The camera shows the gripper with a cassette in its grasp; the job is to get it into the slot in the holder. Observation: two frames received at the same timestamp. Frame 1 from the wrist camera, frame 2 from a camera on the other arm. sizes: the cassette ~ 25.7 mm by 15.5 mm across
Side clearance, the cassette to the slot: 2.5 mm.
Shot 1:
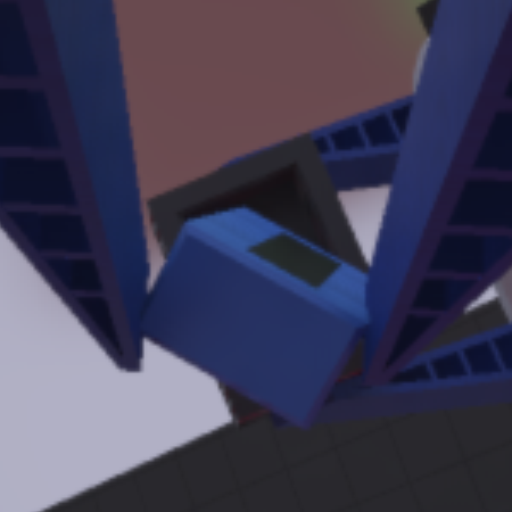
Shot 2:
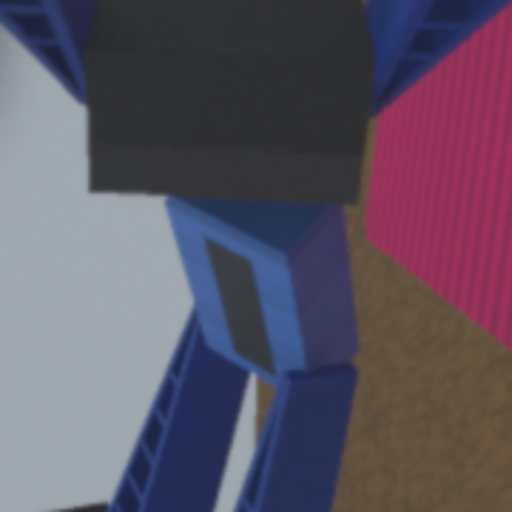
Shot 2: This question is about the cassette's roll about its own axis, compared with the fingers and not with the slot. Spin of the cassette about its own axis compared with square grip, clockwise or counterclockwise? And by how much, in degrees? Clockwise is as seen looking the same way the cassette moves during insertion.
25° clockwise

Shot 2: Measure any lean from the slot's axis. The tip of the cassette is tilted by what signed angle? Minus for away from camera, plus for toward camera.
+16°

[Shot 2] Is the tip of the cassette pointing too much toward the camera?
Yes

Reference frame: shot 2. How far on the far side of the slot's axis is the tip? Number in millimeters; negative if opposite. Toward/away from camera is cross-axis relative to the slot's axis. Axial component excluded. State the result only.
-0.6

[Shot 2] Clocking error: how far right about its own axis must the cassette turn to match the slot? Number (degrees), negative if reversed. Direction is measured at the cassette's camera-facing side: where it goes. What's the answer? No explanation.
37

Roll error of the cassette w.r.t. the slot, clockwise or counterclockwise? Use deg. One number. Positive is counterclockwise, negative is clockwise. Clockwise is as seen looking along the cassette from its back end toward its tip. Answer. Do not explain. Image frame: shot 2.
37

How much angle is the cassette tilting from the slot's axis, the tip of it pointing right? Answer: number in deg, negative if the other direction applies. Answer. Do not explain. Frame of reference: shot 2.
-10

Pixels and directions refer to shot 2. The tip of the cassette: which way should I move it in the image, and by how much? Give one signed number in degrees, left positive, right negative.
-10°
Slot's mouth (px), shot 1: [274, 274]
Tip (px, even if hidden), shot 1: [292, 288]
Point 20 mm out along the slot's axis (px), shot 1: [279, 249]
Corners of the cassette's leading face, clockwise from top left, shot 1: [247, 215], [379, 288], [336, 362], [208, 289]
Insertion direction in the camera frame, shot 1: [0.04, 0.08, 1.00]
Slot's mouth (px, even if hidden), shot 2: [224, 147]
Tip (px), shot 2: [250, 196]
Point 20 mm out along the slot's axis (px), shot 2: [219, 246]
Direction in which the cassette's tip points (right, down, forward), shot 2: [-0.19, -0.68, -0.71]
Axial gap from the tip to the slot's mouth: 8.9 mm
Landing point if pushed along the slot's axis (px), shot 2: [253, 150]
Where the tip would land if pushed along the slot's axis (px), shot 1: [289, 298]
